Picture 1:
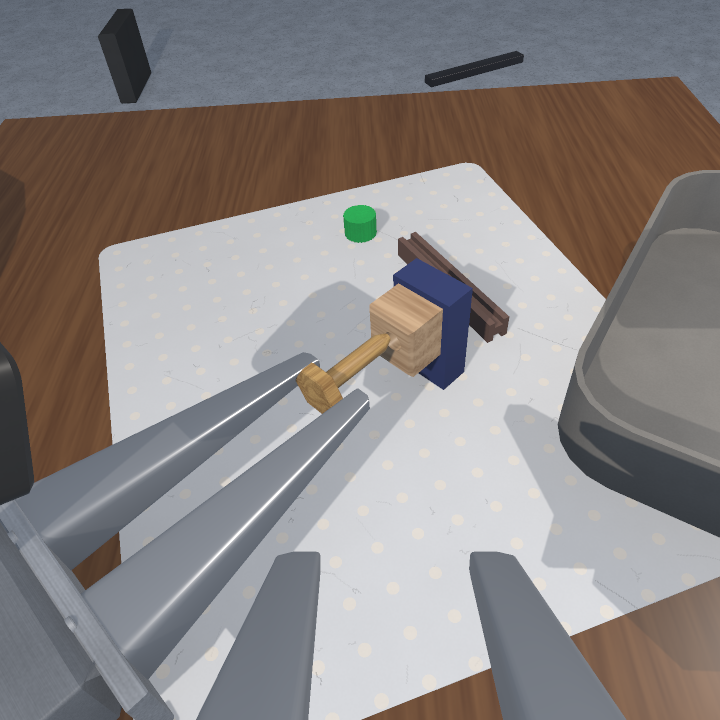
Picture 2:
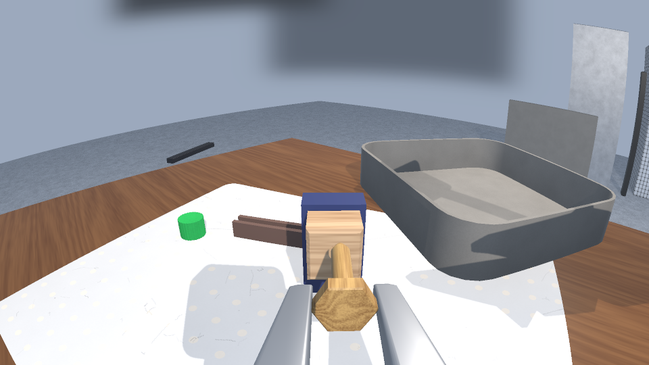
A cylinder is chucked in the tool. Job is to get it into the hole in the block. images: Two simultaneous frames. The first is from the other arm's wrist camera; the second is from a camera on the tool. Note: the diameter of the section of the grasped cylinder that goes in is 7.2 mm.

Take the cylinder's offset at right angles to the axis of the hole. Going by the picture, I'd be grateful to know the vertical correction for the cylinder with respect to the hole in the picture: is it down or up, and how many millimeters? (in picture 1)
Down, 2.5 mm
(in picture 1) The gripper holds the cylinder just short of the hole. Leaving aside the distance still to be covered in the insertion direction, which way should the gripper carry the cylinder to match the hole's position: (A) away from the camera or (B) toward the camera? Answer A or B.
A
